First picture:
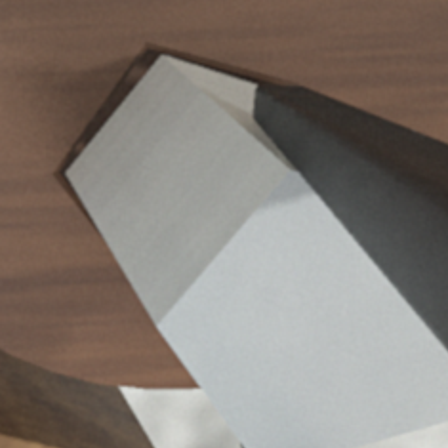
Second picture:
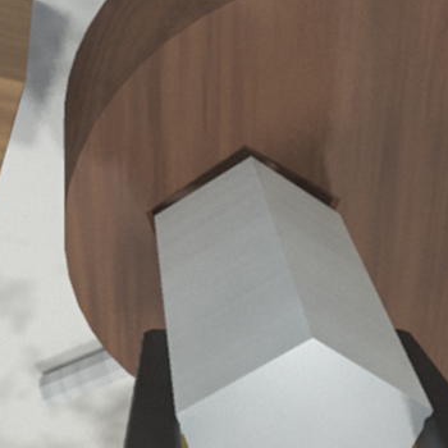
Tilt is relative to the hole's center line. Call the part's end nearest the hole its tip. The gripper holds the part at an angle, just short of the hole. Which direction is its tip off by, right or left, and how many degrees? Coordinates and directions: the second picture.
Right, 2 degrees

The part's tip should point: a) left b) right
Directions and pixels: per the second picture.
a

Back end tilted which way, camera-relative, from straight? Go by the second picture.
Toward the camera.

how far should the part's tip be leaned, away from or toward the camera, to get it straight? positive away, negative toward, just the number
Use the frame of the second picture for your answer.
-3°

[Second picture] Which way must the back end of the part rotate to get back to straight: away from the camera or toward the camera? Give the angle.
Away from the camera, 3°

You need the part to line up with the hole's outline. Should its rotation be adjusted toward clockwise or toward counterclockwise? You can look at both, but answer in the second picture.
It should be adjusted toward counterclockwise.

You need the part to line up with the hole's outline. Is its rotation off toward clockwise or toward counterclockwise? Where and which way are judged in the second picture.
It's off toward clockwise.
